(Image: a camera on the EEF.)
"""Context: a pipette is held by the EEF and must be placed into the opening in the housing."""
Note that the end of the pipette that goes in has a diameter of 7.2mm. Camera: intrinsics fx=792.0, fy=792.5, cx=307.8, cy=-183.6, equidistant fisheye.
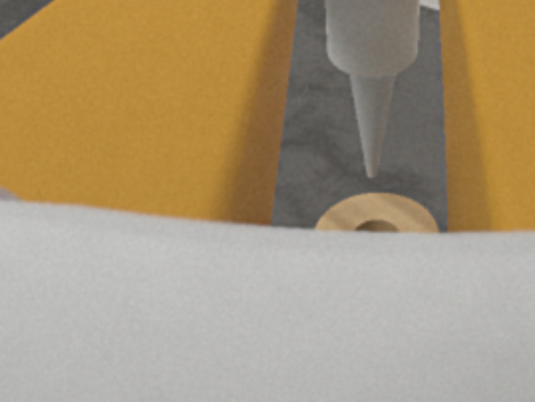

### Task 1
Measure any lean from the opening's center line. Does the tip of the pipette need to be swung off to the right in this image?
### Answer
Yes.
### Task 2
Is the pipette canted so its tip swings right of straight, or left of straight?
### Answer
Left
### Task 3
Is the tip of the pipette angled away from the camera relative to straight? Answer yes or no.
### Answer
yes
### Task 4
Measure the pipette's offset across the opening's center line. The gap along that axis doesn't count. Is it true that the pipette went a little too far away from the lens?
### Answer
Yes
